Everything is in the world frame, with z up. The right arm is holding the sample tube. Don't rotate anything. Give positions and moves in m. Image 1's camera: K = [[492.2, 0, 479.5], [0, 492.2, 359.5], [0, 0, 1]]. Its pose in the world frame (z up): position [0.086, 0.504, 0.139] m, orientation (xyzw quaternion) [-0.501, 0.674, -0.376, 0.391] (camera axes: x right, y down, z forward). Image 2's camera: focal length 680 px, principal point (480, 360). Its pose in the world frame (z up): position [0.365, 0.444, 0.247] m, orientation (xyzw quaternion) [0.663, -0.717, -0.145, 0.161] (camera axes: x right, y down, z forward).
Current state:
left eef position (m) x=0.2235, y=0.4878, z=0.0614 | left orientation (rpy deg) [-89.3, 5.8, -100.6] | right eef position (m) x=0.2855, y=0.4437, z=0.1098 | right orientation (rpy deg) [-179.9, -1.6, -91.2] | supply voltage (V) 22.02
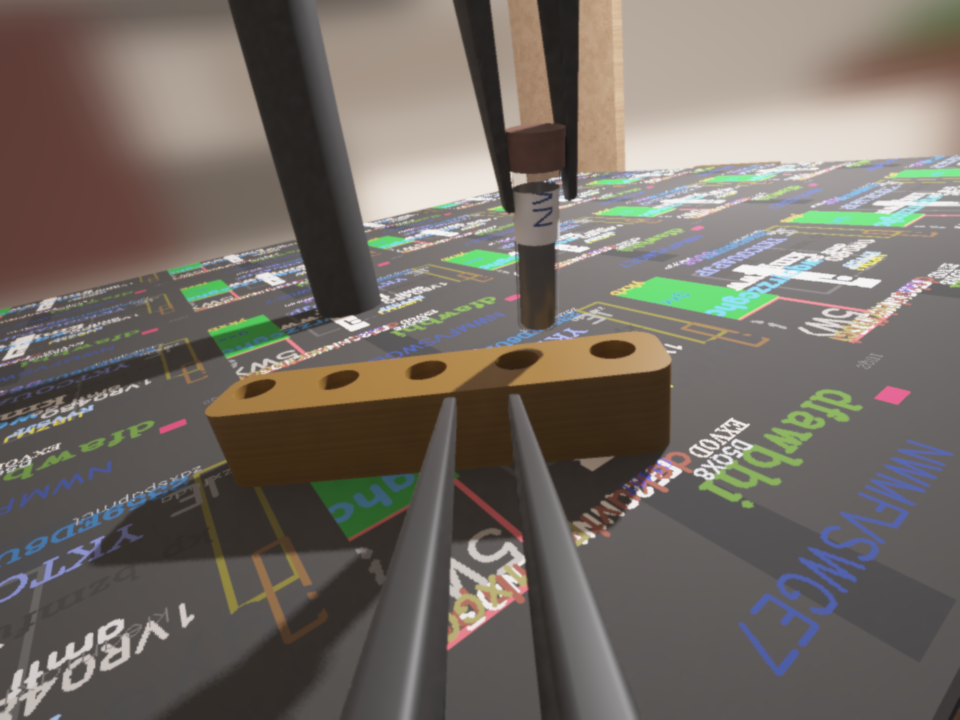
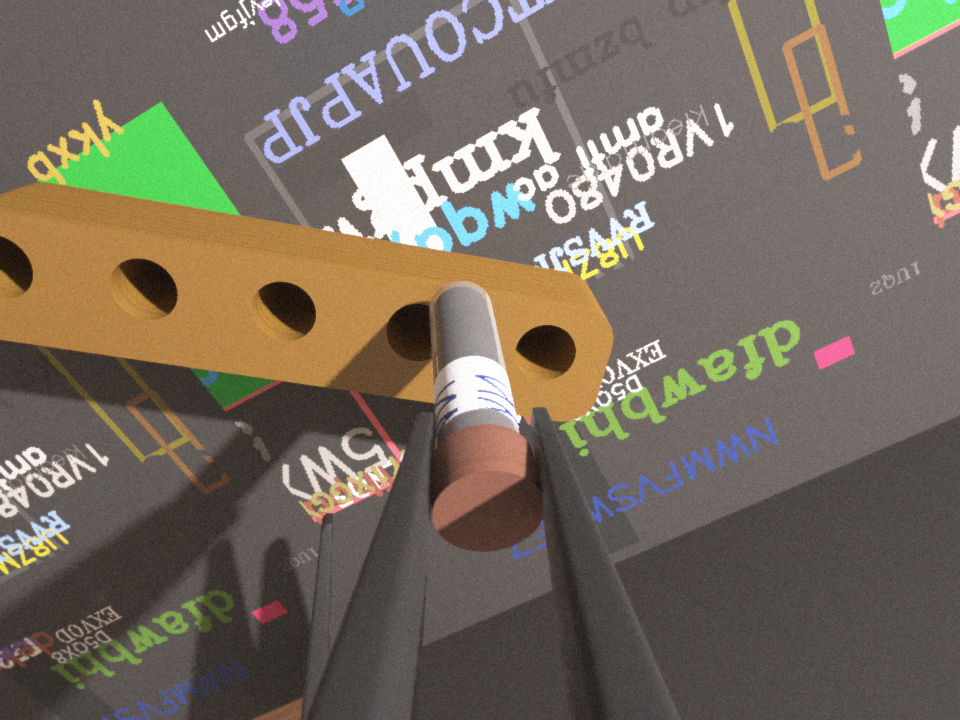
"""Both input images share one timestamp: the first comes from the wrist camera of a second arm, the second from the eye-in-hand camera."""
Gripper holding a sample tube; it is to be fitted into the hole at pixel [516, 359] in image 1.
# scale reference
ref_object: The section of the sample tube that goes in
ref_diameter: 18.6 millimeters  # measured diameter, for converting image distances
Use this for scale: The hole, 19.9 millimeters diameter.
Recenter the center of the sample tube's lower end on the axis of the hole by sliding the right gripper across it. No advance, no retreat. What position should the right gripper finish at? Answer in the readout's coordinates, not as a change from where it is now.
x=0.2742, y=0.4582, z=0.1098
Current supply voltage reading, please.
22.02 V
